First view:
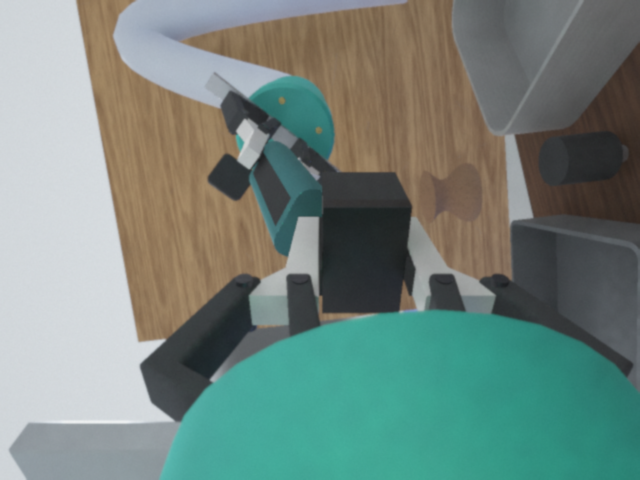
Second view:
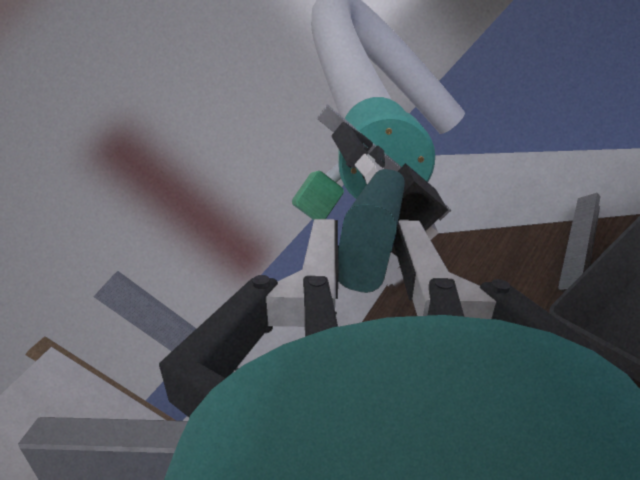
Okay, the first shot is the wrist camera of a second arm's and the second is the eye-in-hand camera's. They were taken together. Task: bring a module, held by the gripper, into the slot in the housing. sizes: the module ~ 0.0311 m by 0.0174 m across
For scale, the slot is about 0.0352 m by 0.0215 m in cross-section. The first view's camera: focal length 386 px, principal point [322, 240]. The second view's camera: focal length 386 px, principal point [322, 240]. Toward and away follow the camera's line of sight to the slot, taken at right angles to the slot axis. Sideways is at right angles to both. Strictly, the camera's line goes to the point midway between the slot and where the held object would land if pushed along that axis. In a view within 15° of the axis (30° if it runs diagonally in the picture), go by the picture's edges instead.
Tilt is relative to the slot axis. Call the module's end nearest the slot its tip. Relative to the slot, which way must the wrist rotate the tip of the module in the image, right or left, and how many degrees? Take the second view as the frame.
Left, 6.8 degrees
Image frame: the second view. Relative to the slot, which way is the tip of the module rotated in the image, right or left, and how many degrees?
Right, 6.8 degrees
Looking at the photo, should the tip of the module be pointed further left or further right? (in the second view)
It should be pointed further left.
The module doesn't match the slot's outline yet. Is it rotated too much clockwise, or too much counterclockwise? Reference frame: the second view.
It's rotated too much counterclockwise.
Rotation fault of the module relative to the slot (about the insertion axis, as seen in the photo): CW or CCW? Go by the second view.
CCW
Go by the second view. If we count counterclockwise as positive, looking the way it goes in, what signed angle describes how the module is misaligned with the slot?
30.9°
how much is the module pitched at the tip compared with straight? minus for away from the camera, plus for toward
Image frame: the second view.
-14.7°
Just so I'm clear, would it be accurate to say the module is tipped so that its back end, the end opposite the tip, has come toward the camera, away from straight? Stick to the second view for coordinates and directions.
Yes
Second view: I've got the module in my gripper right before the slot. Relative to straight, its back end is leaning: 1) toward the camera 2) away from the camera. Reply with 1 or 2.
1
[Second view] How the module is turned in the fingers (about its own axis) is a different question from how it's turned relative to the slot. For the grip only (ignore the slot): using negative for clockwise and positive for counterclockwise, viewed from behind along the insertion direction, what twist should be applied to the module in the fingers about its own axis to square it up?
8.8°
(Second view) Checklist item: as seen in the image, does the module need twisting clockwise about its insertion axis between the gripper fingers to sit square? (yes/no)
No
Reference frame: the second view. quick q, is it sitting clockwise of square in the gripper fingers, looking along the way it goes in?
yes
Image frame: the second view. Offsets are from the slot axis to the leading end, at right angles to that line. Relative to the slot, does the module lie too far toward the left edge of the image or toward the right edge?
It lies too far toward the left edge.
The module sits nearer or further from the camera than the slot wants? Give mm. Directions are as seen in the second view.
Nearer, 19.6 mm.
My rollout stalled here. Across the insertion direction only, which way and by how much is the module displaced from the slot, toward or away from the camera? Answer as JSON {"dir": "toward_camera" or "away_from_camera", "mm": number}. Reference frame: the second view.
{"dir": "toward_camera", "mm": 19.6}
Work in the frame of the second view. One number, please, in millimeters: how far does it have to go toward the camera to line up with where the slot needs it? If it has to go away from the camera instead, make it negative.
-19.6 mm
